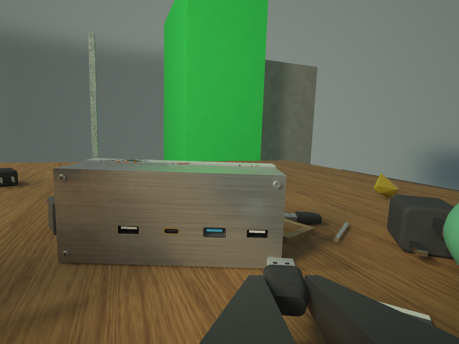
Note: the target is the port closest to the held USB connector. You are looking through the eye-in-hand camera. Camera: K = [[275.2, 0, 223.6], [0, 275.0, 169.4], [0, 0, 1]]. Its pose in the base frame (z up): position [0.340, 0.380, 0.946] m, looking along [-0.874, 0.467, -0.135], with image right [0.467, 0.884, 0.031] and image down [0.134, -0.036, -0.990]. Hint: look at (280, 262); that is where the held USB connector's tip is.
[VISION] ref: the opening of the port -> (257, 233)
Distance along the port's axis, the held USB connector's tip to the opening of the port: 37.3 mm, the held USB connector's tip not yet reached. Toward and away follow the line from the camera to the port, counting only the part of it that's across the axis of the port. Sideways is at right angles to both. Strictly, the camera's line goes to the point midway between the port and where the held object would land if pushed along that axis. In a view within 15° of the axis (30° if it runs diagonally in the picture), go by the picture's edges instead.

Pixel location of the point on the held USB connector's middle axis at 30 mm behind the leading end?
(286, 299)
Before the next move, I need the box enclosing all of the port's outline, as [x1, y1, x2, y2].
[246, 229, 267, 237]
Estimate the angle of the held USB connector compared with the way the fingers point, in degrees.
10°
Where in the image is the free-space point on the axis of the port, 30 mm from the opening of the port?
(264, 255)
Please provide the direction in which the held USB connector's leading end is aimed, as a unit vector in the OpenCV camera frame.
[0.12, -0.12, 0.99]
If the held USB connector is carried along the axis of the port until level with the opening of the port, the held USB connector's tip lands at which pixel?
(267, 233)
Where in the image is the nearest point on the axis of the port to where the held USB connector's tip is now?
(266, 262)
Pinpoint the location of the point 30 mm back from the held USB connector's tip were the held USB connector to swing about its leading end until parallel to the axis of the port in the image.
(296, 301)
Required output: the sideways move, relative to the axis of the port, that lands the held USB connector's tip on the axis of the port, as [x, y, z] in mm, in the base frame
[-2.9, -5.5, -0.4]
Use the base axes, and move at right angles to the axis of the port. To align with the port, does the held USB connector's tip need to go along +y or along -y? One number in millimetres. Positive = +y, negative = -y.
-5.5
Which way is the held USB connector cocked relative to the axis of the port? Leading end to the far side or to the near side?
Far side
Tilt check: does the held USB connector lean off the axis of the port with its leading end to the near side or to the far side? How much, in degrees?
Far side, 3°
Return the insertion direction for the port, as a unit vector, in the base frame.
[-0.88, 0.47, 0.00]
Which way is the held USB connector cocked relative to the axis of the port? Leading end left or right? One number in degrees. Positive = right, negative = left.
6
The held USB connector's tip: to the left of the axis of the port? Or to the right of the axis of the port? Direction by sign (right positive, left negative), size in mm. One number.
5.9
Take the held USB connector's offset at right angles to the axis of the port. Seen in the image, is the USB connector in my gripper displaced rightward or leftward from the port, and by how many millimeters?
Rightward, 5.9 mm
